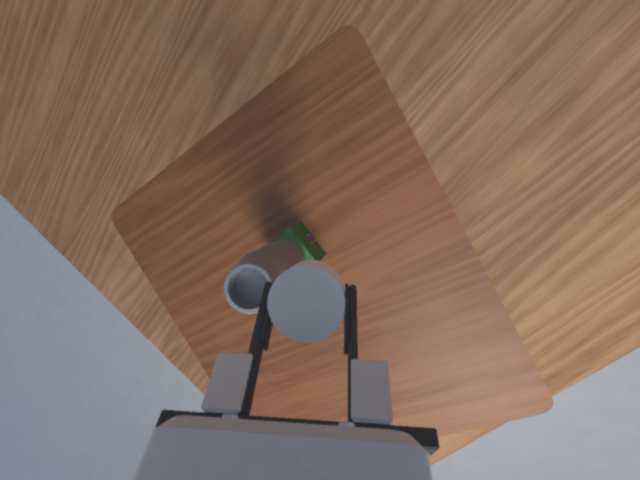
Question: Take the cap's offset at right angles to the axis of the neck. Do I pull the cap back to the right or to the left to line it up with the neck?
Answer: left
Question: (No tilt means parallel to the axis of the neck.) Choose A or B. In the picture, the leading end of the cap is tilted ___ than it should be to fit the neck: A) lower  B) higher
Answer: A
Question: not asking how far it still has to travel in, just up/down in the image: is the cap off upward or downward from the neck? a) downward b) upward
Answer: b
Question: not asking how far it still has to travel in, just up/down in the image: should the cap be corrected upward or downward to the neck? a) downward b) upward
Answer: a
